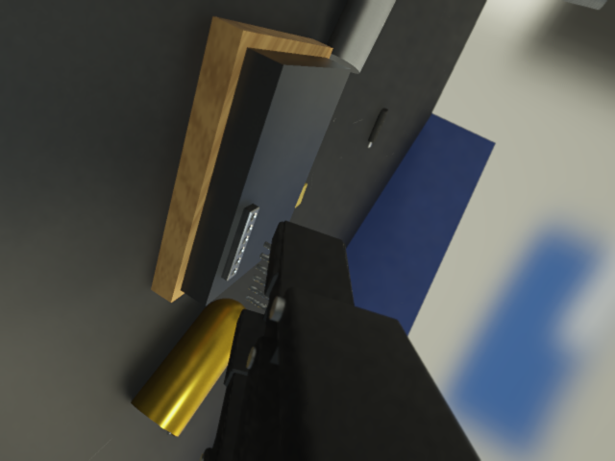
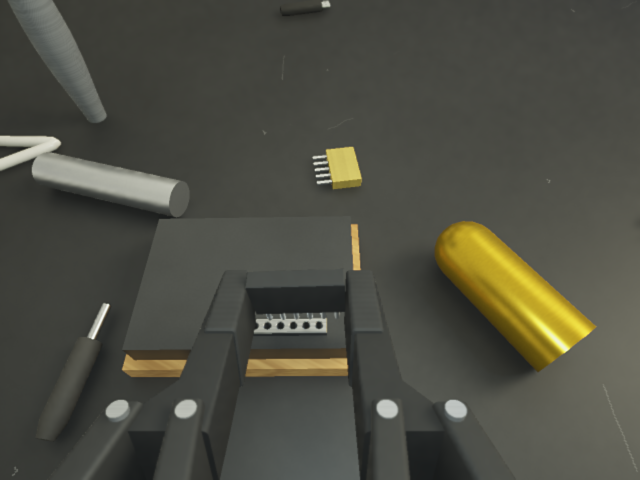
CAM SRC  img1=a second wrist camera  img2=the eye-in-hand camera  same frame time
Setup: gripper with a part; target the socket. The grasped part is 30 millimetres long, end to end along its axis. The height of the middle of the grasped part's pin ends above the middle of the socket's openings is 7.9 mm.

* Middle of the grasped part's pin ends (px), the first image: (255, 271)
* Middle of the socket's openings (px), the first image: (243, 245)
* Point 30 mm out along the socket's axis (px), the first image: (313, 287)
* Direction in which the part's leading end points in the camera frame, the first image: [-0.87, -0.46, 0.21]
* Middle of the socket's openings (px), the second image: (286, 325)
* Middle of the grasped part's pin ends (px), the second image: (303, 317)
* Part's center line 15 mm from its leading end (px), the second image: (299, 299)
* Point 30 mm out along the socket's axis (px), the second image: (278, 289)
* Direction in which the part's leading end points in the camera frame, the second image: [0.06, 0.57, 0.82]
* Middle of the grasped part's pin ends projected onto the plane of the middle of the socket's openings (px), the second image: (304, 325)
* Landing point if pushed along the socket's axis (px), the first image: (237, 260)
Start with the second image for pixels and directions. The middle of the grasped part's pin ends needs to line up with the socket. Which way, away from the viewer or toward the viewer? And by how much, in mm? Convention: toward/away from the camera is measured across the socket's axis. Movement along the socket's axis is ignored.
1.6 mm away
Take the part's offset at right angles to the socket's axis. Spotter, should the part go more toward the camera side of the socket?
No
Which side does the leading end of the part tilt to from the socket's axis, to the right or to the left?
Right
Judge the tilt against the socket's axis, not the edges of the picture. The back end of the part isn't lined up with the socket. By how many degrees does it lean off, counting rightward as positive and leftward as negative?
-2°
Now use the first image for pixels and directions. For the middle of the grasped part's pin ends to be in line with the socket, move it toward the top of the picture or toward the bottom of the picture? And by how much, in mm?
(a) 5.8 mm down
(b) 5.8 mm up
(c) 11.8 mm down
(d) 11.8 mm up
b
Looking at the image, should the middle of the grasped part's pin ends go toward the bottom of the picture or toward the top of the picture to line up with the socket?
Up
